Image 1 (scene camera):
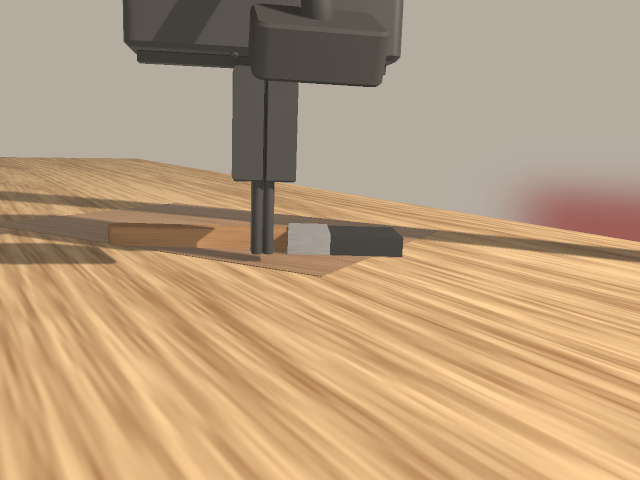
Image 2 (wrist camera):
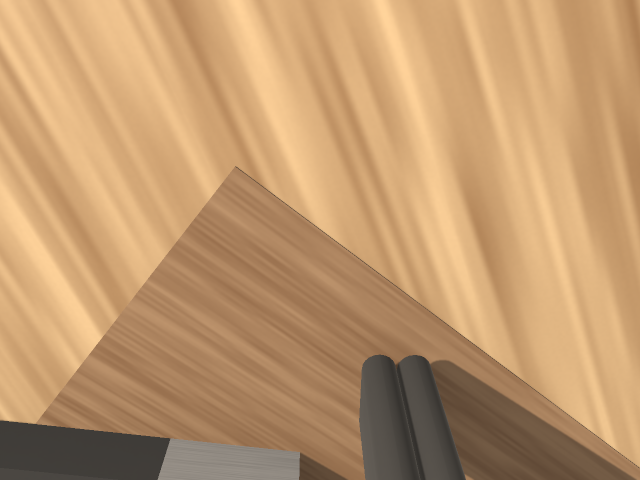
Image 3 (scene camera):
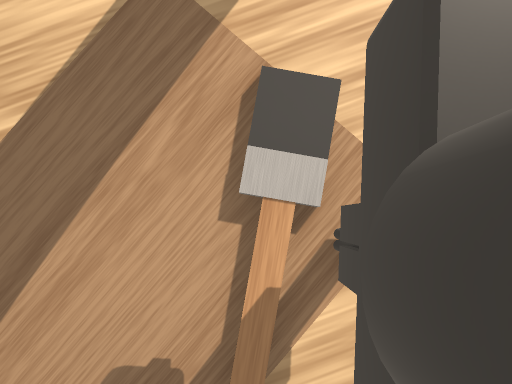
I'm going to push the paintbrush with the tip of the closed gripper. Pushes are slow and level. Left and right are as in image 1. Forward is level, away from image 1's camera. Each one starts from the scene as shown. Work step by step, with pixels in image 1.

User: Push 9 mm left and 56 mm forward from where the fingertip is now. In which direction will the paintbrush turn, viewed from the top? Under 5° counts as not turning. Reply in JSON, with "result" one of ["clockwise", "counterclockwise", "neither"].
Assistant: Center of mass: (283, 237)
Path: (261, 251) to (255, 235)
Looking along the push, its line passes 17 mm left of the center of mass.
Pushing on the left turns it clockwise.
Answer: {"result": "clockwise"}

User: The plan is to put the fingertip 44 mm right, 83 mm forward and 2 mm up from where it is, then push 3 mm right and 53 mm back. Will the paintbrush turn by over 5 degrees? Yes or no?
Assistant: Center of mass: (283, 237)
Path: (334, 228) to (341, 241)
Looking along the push, its line passes 36 mm left of the center of mass.
Pushing on the left turns it clockwise.
Answer: Yes

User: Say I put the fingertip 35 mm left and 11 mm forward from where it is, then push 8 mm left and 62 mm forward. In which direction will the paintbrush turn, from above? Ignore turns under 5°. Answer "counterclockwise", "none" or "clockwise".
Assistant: Center of mass: (283, 237)
Path: (204, 245) to (210, 229)
Looking along the push, its line passes 49 mm left of the center of mass.
Pushing on the left turns it clockwise.
Answer: clockwise

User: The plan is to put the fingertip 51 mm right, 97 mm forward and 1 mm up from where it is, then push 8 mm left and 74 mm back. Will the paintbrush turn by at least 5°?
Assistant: Center of mass: (283, 237)
Path: (342, 227) to (333, 244)
Looking along the push, its line passes 34 mm left of the center of mass.
Pushing on the left turns it clockwise.
Answer: Yes

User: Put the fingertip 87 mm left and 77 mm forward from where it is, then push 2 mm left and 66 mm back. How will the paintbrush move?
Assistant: Center of mass: (283, 237)
Path: (149, 227) to (114, 243)
Looking along the push, its line passes 98 mm right of the center of mass.
Pushing on the right turns it counterclockwise.
Answer: It slides, and turns counterclockwise by about 20° (seen from above).

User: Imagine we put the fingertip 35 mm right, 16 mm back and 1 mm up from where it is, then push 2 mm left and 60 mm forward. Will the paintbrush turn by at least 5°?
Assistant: Center of mass: (283, 237)
Path: (321, 257) to (317, 239)
Looking along the push, its line passes 22 mm right of the center of mass.
Pushing on the right turns it counterclockwise.
Answer: Yes

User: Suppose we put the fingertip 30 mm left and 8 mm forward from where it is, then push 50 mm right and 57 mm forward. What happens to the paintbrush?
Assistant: Center of mass: (283, 237)
Path: (211, 247) to (299, 235)
Looking along the push, its line passes 8 mm left of the center of mass.
Pushing on the left turns it clockwise.
Answer: It slides, and turns clockwise by about 25° (seen from above).
